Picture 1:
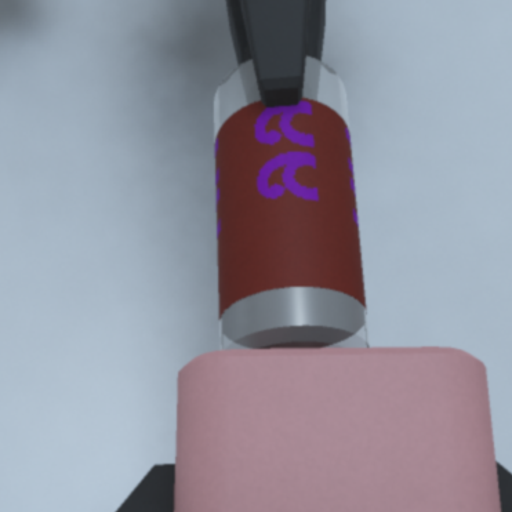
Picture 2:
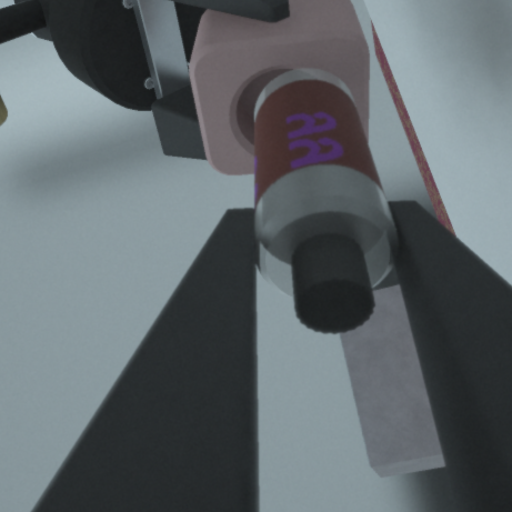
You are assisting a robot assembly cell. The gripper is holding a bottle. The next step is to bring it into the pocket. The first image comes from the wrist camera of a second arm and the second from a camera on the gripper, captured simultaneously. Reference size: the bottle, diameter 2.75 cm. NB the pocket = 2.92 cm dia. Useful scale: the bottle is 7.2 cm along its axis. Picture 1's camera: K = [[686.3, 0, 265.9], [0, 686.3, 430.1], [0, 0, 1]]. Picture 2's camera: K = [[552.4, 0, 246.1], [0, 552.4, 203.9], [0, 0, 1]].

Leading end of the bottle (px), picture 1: (295, 367)
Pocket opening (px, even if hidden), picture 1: (332, 402)
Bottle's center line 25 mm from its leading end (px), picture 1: (288, 247)
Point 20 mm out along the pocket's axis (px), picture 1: (327, 296)
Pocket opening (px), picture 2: (284, 117)
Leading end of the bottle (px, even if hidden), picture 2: (304, 112)
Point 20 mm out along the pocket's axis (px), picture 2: (287, 154)
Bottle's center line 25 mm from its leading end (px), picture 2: (311, 160)
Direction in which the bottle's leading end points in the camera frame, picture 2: [0.01, -0.60, 0.80]
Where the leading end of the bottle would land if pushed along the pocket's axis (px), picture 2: (302, 97)
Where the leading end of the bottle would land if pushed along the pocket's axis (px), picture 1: (296, 411)
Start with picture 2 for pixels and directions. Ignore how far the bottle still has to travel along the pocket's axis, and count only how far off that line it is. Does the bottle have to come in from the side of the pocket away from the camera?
No
